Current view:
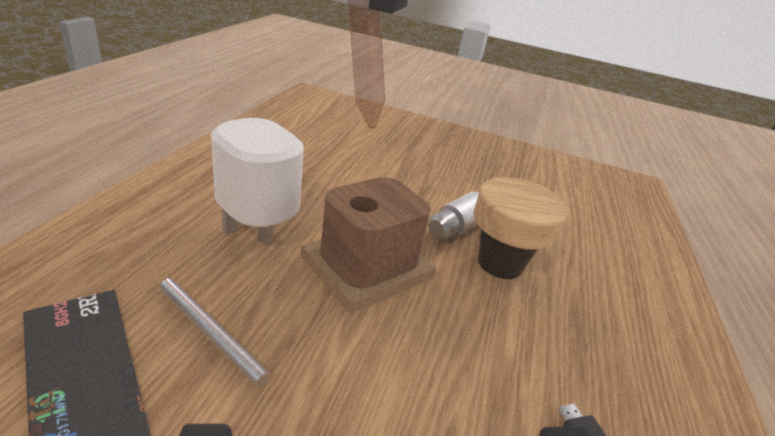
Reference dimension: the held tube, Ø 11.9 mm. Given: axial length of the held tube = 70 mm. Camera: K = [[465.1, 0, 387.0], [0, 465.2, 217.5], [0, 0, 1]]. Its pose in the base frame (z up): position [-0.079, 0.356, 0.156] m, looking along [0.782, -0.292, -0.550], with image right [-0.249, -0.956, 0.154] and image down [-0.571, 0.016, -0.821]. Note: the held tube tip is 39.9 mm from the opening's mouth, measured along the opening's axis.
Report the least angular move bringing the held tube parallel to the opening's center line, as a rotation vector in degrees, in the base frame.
[8, -17, 0]

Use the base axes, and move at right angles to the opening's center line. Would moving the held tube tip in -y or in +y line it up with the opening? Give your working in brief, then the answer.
Move right ≈ 1.3 mm, along [-0.28, -0.96, 0.00]
Move away from the camera ≈ 4.3 mm, along [0.96, -0.28, 0.00]
y: 1.3 × -0.96 + 4.3 × -0.28 = -2.5 mm
=> -y

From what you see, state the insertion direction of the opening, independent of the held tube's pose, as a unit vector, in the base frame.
[0.00, 0.00, -1.00]

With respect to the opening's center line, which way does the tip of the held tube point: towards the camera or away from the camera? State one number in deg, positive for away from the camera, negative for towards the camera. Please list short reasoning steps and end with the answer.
If it were straight, the held tube would be seen about 67° from end-on
It's seen about 82° from end-on
Its rear end leans 82 - 67 = 15° away from the camera, so its tip points towards the camera
=> -15

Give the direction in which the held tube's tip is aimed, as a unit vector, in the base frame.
[-0.29, -0.13, -0.95]

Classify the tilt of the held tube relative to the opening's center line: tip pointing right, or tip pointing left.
right

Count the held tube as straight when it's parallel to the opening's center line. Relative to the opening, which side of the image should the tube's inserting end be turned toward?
Left

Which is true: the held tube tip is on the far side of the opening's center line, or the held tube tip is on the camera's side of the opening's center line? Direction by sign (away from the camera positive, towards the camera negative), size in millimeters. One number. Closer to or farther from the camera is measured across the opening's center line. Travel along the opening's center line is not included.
-4.3

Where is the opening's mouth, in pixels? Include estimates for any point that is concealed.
(363, 204)

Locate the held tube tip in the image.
(372, 127)

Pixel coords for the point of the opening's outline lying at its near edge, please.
(362, 211)

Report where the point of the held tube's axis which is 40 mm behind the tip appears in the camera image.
(365, 22)

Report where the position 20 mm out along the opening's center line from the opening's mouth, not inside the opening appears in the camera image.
(369, 166)

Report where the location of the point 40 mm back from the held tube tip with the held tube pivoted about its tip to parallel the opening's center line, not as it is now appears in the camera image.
(387, 25)

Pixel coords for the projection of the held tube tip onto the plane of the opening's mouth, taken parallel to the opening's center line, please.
(360, 208)
